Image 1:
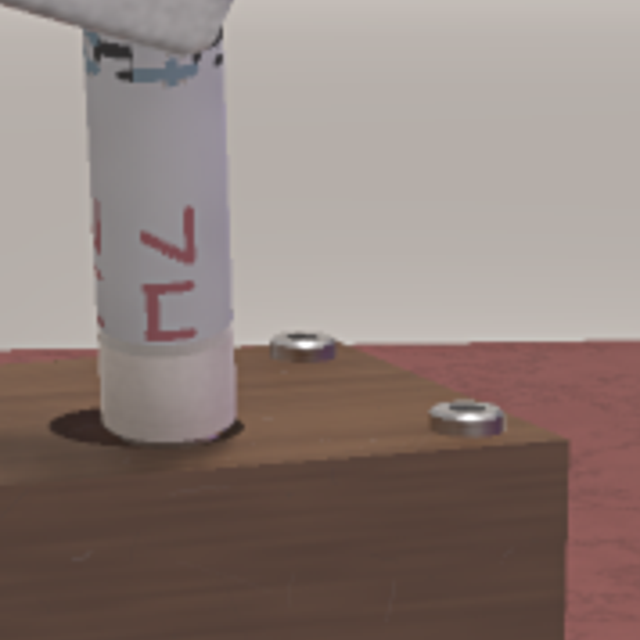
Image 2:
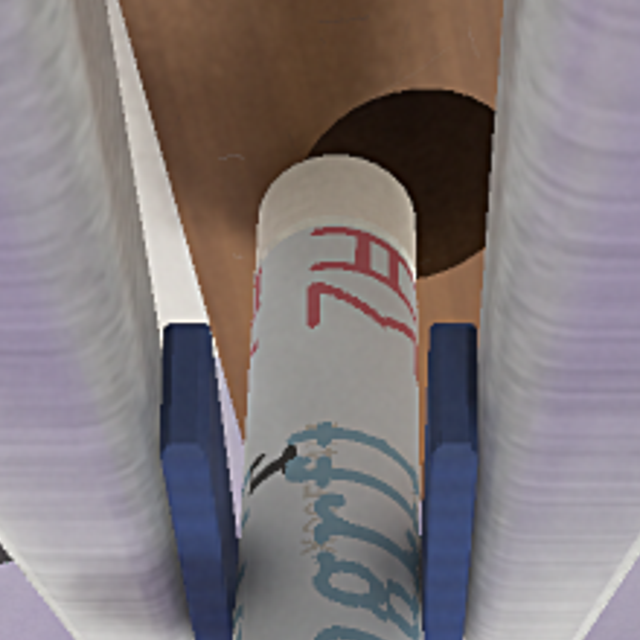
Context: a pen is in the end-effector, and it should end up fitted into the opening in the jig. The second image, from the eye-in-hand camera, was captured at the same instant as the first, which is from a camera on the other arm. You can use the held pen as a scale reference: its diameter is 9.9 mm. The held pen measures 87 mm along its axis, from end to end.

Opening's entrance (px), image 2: (410, 187)
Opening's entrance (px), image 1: (145, 425)
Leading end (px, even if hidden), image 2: (336, 215)
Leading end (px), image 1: (169, 427)
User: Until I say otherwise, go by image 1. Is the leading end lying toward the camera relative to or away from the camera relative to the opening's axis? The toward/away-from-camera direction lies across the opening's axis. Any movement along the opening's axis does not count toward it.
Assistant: Toward
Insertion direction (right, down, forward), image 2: [-0.19, -0.74, 0.64]
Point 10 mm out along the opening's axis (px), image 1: (146, 296)
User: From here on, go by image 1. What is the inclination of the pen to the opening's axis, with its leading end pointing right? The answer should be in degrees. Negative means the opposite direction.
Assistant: 2
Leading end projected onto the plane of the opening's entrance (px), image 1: (169, 439)
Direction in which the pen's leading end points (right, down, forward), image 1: [0.09, 0.93, 0.36]
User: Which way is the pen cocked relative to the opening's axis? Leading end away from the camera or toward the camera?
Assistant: Away
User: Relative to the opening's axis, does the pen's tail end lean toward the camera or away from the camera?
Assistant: Toward
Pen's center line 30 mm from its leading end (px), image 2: (330, 515)
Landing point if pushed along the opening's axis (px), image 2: (334, 206)
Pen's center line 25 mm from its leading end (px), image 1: (155, 108)
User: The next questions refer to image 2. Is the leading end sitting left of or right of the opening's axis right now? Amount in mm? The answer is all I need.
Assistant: Left, 5.0 mm
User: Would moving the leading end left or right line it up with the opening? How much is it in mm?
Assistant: Right, 5.0 mm
